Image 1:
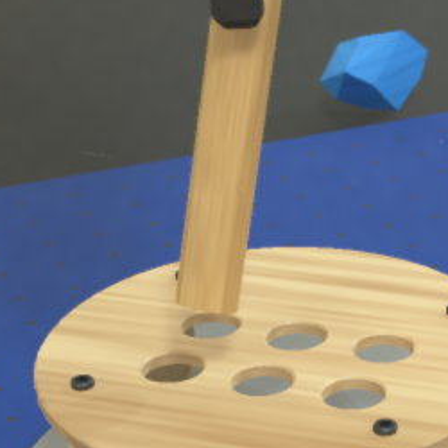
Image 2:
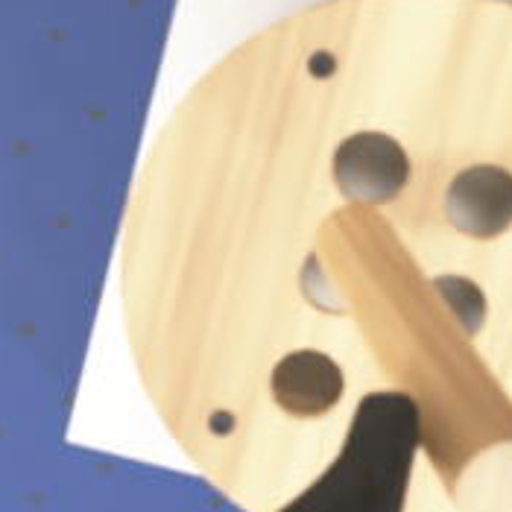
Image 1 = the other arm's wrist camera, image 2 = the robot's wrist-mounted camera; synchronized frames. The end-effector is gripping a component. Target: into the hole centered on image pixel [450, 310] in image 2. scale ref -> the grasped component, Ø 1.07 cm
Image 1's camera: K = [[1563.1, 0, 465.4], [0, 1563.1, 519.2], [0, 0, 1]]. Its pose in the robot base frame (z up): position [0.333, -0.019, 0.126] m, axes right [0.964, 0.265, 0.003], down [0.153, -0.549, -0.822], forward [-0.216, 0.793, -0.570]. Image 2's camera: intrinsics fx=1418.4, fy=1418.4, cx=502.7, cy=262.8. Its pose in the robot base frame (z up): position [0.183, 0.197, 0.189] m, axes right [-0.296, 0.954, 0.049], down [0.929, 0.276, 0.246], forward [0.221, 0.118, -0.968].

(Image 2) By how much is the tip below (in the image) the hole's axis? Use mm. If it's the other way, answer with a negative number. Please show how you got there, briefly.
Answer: Tip at (353, 239), hole at (450, 310)
Gap along the axis ≈ 12.6 mm
Pushed straight in, it lands at (357, 218)
Its miss has a component of 92.6 px up in the image
Scale that way ≈ 6.78 px/mm
Offset = 92.6 / 6.78 = 13.7 mm
=> -13.7
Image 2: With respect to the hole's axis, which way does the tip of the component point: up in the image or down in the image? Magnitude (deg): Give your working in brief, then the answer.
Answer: Tip at (353, 239)
50 mm back along its center line: (471, 431)
If it were straight, that would be at (325, 355)
The difference has a component of 87.9 px down in the image
At about 9.39 px/mm, that's 87.9 / 9.39 = 9.4 mm
Its back end leans asin(9.4 / 50) = 11° that way, so its tip points up in the image
=> up, 11°
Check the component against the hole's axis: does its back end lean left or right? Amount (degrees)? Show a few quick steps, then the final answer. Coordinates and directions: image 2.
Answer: Tip at (353, 239)
50 mm back along its center line: (471, 431)
If it were straight, that would be at (325, 355)
The difference has a component of 143.1 px right
At about 9.94 px/mm, that's 143.1 / 9.94 = 14.4 mm
Its back end leans asin(14.4 / 50) = 17° that way, so its tip points left
=> right, 17°
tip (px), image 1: (206, 305)
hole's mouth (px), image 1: (295, 335)
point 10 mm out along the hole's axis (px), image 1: (292, 285)
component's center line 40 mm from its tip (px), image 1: (238, 64)
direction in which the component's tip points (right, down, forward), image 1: [-0.18, 0.94, 0.29]
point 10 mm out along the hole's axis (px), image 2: (451, 330)
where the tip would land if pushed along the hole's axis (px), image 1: (213, 371)
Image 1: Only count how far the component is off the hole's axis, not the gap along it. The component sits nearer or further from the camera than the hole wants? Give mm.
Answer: Nearer, 11.3 mm.
